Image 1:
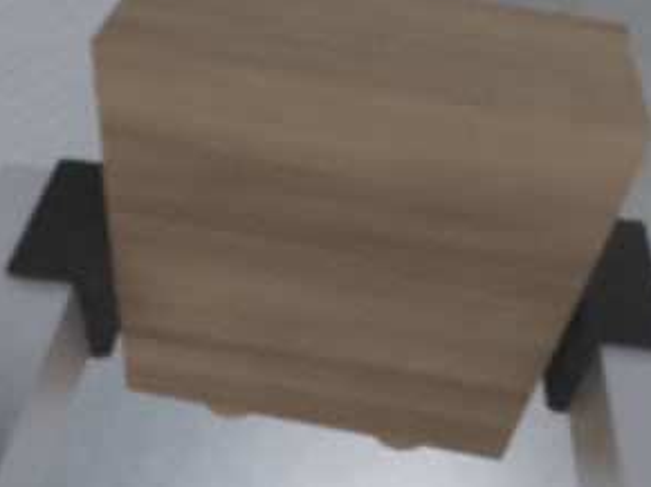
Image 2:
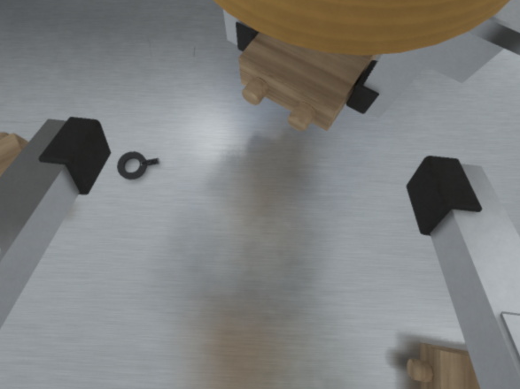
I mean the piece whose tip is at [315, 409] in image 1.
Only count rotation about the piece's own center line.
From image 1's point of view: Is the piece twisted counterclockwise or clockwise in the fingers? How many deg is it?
Clockwise, 3°

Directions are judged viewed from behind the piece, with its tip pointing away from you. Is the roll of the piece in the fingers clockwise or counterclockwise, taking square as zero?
Clockwise

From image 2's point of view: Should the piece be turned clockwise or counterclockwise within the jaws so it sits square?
Clockwise

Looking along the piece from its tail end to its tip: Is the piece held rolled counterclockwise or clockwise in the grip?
Clockwise
